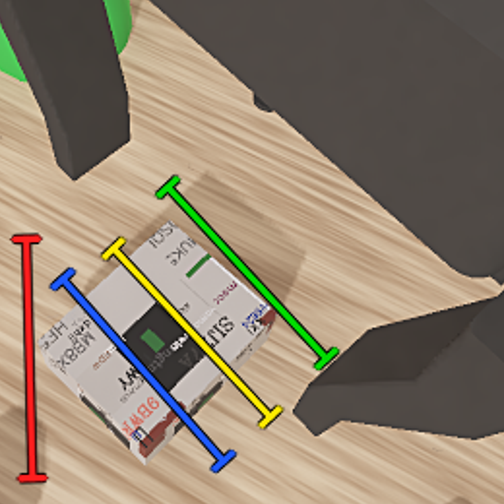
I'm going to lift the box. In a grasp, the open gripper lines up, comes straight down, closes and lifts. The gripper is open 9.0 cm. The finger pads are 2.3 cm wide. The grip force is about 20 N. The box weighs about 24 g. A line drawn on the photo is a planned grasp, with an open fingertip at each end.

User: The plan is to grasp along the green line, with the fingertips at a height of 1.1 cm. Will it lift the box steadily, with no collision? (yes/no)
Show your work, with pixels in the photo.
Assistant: Open fingertips: (167, 187) and (326, 358)
Way in: clear.
The fingers overlap it by 1.7 cm from their tips.
They only catch its edge, so the first finger pushes it aside.
Answer: no
